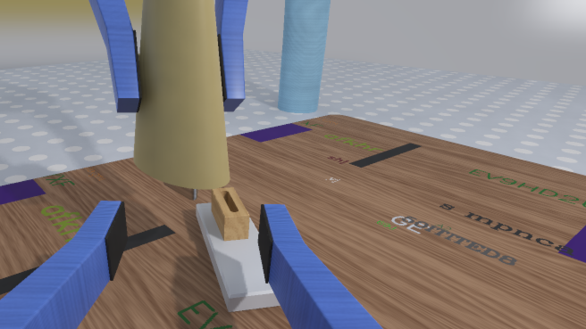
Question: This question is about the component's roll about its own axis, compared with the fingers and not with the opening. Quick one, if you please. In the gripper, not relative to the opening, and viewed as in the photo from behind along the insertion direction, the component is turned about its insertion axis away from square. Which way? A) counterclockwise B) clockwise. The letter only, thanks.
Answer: A

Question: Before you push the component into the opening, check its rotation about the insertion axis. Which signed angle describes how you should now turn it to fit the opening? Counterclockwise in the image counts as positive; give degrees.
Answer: -29°

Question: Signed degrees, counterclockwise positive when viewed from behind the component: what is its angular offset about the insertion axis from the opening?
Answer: +29

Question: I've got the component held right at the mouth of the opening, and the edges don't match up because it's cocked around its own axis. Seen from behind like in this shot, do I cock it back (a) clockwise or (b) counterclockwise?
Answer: a

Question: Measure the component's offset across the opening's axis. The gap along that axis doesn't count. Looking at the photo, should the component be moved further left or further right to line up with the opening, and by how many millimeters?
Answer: Further right, 24.3 mm

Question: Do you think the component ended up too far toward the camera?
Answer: Yes

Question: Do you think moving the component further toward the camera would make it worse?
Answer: Yes
